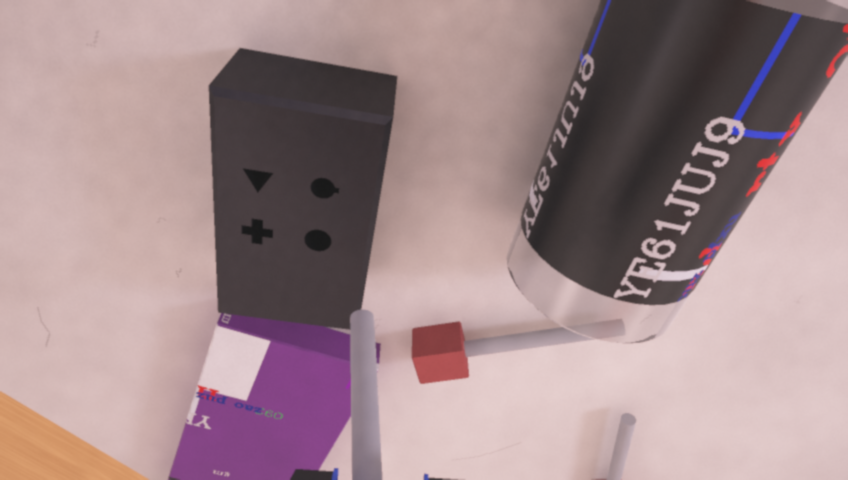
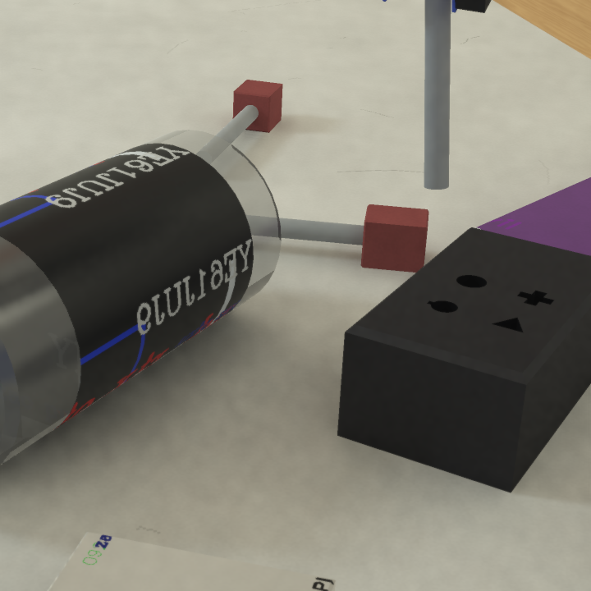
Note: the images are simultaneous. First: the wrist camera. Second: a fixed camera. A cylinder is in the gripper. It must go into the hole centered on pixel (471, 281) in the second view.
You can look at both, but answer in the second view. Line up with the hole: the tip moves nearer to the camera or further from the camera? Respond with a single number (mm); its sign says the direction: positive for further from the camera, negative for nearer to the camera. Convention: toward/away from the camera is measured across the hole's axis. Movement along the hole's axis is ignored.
-12.0
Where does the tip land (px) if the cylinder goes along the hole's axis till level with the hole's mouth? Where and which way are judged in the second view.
[429, 256]
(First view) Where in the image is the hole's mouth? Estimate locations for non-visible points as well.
[317, 240]
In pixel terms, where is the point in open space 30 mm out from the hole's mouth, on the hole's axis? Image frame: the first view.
[296, 324]
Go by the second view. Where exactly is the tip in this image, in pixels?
[436, 186]
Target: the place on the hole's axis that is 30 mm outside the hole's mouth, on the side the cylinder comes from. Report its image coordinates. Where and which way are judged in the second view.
[486, 158]
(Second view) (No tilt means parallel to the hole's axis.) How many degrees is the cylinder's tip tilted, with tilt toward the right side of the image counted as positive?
5°
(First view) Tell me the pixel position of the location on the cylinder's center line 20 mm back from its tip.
[364, 387]
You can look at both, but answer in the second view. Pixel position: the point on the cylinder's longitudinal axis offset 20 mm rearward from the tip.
[437, 101]
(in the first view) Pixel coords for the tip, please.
[362, 317]
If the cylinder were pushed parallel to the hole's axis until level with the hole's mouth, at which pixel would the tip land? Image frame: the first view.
[367, 270]
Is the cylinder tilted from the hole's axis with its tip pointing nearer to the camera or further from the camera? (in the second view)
nearer
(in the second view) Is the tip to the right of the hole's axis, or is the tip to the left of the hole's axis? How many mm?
10.5 mm left
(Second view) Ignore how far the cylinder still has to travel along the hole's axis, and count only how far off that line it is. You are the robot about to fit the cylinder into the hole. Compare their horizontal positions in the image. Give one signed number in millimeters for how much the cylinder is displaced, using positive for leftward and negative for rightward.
+10.5 mm
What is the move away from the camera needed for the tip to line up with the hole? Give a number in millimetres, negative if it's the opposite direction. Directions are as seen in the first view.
-7.0
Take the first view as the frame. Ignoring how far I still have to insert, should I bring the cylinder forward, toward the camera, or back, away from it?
I should bring it forward.
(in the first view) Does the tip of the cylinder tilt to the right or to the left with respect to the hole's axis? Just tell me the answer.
left
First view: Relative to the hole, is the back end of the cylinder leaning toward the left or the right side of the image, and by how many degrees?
Toward the right side, 7 degrees
